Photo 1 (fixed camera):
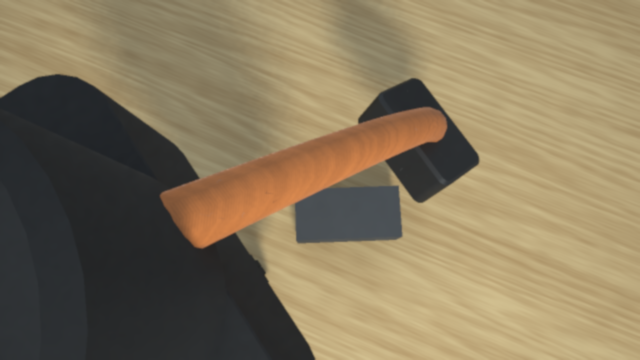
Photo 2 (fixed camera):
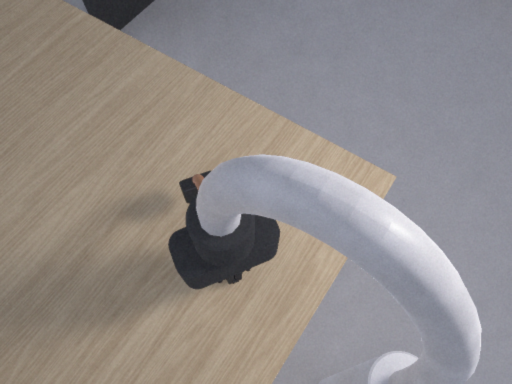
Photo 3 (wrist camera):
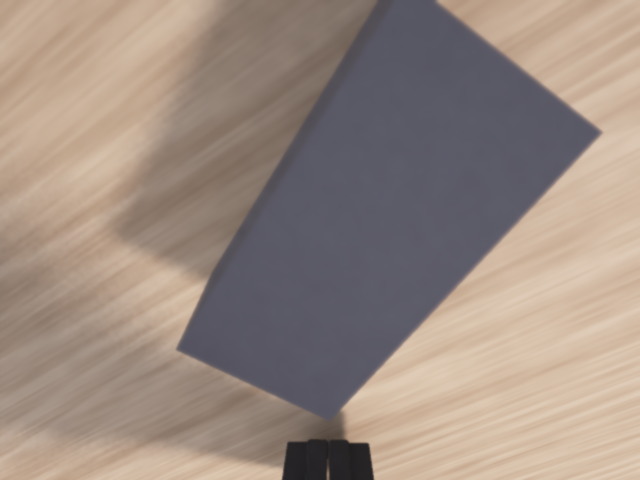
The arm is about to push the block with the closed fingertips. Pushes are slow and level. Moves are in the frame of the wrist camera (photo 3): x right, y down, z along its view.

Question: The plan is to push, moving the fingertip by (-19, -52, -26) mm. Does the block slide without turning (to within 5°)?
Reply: No
